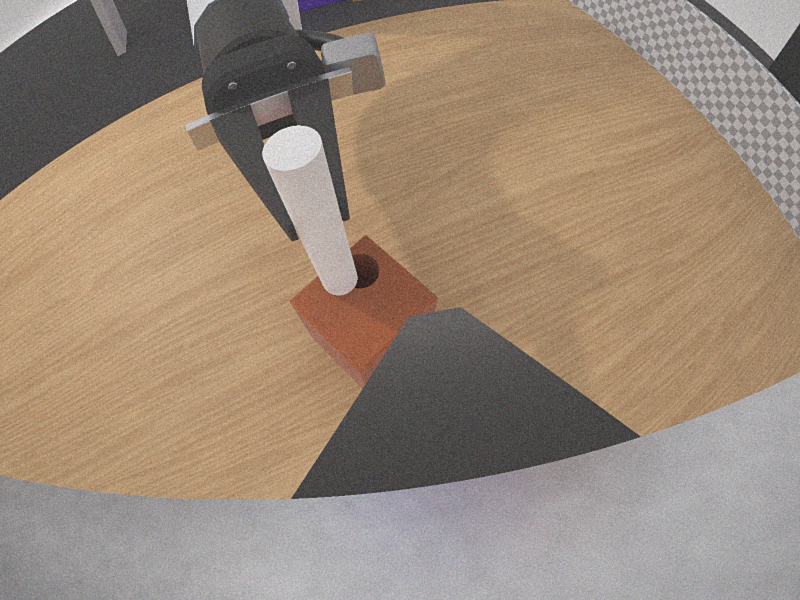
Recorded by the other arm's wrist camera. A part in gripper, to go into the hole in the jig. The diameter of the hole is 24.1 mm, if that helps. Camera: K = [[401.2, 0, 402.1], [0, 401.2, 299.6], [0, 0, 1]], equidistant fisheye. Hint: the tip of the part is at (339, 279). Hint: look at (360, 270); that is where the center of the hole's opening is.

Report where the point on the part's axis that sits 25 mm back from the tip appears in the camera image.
(333, 261)
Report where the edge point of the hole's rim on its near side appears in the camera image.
(363, 287)
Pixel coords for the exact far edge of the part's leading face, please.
(337, 265)
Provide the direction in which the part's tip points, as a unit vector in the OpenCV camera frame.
[0.01, 0.35, 0.94]
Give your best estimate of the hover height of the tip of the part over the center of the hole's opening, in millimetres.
1
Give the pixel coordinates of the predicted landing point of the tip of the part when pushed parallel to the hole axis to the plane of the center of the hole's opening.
(340, 279)
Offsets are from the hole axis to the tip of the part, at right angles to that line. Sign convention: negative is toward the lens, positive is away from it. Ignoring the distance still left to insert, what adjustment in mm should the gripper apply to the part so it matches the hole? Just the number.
3
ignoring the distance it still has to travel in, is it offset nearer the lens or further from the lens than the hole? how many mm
nearer the lens, 3 mm
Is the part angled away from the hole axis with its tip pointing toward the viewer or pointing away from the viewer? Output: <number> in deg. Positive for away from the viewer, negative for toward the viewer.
1.1
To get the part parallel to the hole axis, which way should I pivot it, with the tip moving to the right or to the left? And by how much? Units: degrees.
2.5 degrees left
